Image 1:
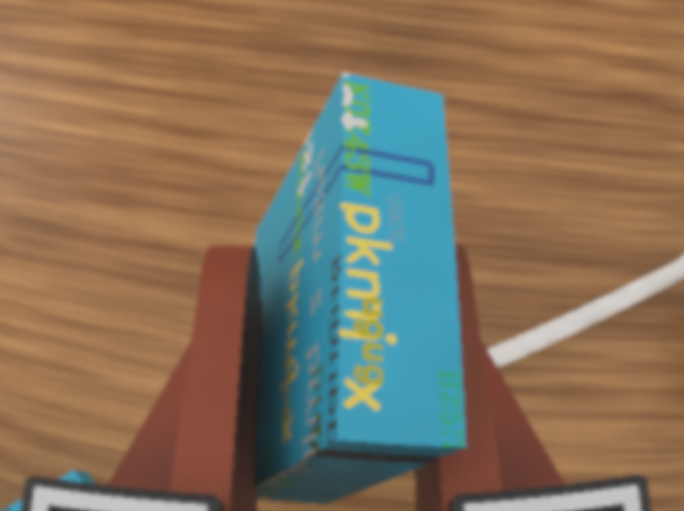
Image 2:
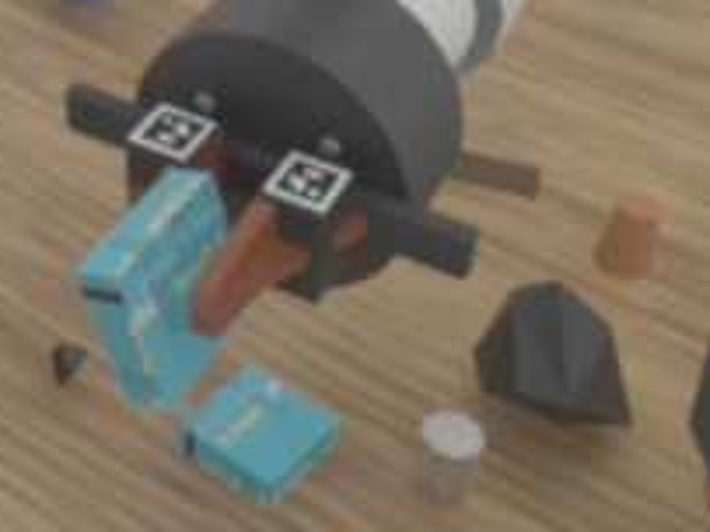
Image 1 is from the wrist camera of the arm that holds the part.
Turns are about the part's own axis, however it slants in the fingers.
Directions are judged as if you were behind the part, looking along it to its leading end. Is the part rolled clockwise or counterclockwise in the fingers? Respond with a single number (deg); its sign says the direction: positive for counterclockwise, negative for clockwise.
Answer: -19

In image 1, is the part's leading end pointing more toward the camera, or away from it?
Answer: away

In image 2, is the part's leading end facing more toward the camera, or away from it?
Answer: toward
